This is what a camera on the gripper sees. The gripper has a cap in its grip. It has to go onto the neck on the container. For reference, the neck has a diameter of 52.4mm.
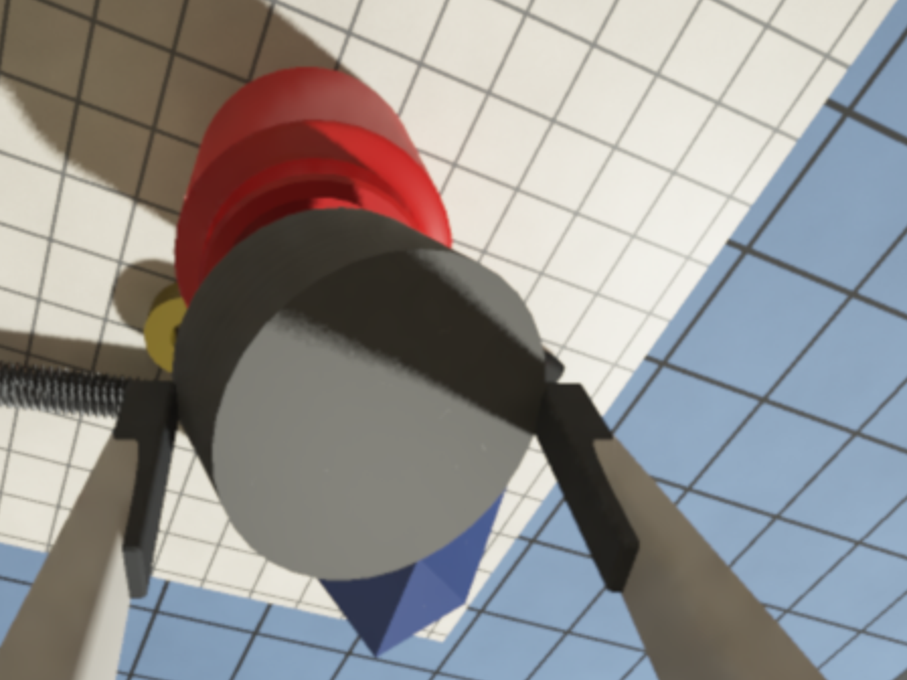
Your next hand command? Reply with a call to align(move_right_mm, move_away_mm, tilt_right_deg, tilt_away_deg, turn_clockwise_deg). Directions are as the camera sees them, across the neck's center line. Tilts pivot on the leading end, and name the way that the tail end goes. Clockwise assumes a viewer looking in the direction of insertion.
align(-0.3, 0.0, -20, 4, 0)
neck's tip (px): (317, 293)
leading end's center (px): (325, 363)
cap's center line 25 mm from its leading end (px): (383, 422)
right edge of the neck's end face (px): (429, 282)
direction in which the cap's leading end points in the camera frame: [-0.38, -0.45, 0.81]
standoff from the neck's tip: 3.08 cm
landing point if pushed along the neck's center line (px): (318, 293)
